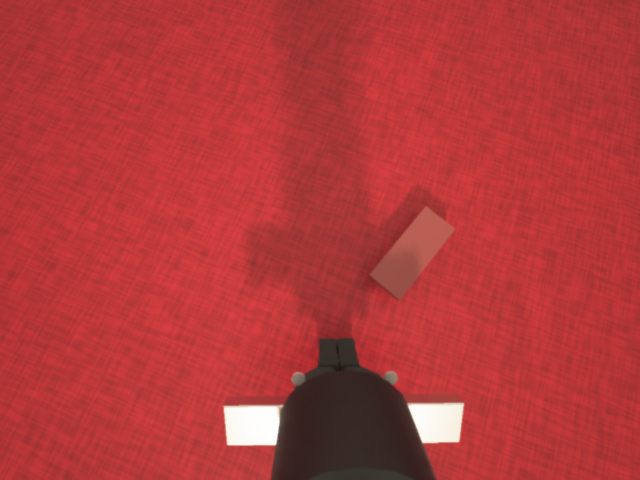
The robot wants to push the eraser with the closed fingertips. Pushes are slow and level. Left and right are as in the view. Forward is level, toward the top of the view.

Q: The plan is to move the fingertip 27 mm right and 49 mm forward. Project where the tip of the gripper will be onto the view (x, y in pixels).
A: (383, 261)

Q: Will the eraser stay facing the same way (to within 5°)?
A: No.

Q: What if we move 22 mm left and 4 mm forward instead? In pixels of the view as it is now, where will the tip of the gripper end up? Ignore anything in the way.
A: (295, 344)

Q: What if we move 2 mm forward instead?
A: (336, 348)

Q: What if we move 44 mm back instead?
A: (337, 445)
